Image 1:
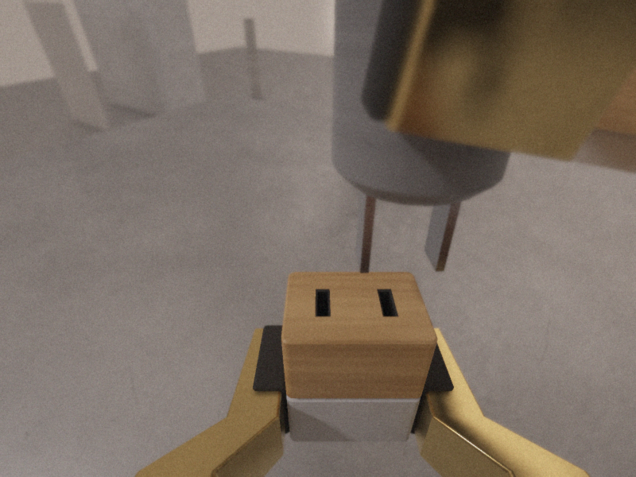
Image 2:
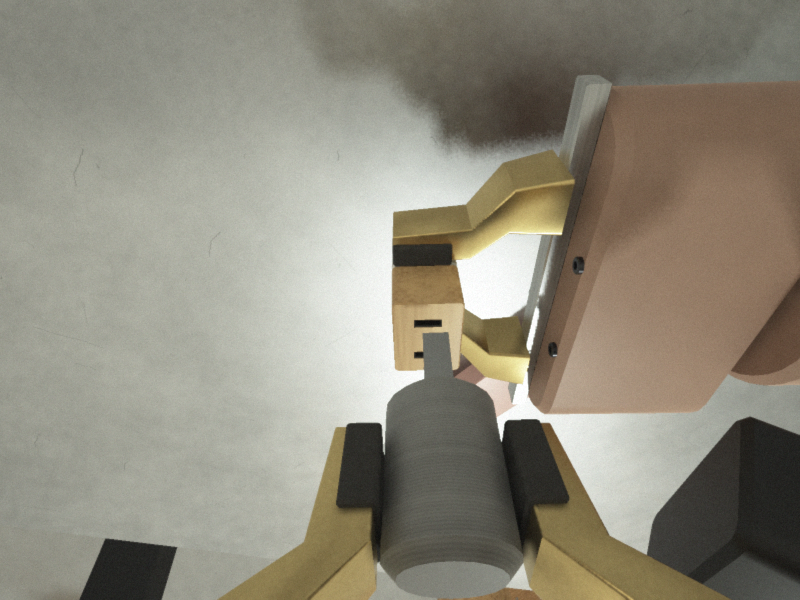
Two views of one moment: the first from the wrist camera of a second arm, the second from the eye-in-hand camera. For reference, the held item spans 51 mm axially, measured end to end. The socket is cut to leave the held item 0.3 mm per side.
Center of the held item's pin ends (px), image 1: [397, 262]
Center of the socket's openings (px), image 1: [355, 302]
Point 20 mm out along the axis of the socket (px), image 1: [362, 213]
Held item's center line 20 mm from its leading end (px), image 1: [414, 150]
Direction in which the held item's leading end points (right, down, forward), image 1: [0.00, 0.85, 0.53]
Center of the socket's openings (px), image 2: [427, 339]
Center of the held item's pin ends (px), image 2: [435, 351]
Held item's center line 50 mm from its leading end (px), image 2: [452, 577]
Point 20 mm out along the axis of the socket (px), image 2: [432, 397]
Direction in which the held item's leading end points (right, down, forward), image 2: [0.01, -0.65, 0.76]
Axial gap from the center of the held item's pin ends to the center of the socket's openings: 10.7 mm
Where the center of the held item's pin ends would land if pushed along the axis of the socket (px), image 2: [432, 322]
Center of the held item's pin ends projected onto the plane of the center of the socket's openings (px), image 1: [390, 306]

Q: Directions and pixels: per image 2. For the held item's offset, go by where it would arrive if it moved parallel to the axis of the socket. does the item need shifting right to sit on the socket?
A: no

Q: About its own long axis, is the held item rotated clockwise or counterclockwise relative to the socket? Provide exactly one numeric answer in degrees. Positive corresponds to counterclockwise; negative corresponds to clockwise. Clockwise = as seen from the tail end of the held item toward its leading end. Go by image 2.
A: 2

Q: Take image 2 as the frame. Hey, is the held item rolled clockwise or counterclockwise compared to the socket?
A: Counterclockwise

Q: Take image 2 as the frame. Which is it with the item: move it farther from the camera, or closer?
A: Move it farther from the camera, 6.6 mm.

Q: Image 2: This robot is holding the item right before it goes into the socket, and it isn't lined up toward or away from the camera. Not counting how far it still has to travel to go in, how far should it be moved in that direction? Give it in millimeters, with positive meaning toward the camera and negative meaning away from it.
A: -6.6 mm

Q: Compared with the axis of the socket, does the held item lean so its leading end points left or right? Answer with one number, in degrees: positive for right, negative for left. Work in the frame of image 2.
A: 1

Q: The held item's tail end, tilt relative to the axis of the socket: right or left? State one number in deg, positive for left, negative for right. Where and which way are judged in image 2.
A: 1
